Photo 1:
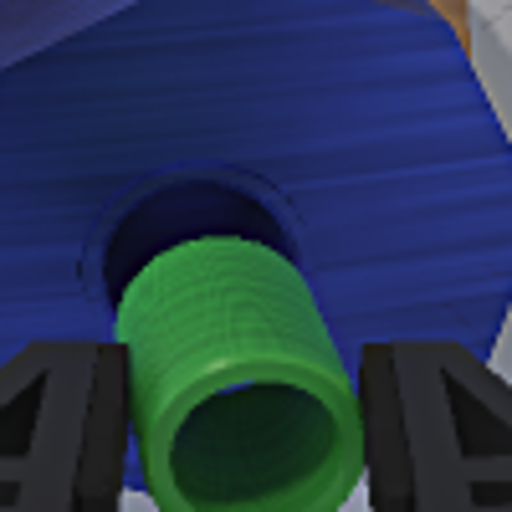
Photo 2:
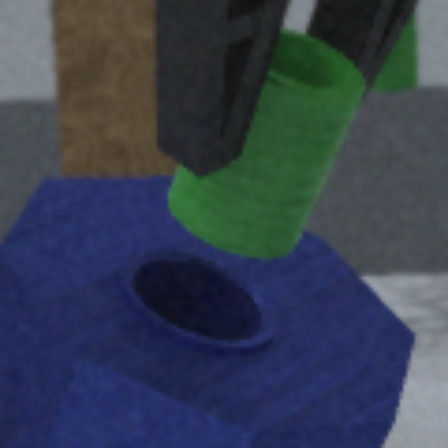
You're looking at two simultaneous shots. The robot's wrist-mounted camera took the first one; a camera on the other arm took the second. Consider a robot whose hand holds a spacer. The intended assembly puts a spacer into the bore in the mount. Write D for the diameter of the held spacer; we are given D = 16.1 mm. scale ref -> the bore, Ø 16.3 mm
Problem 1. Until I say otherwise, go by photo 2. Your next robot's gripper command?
It's lined up and straight, so slide it straight in.
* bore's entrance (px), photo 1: (198, 273)
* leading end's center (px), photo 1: (216, 327)
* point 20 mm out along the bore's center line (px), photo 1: (231, 373)
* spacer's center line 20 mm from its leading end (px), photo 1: (252, 443)
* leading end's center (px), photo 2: (232, 218)
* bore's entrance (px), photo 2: (199, 295)
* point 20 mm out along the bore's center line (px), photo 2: (257, 156)
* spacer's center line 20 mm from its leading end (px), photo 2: (293, 73)
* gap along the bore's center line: 11.3 mm
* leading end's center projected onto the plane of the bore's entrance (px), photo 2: (200, 295)
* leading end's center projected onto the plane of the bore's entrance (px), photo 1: (198, 273)
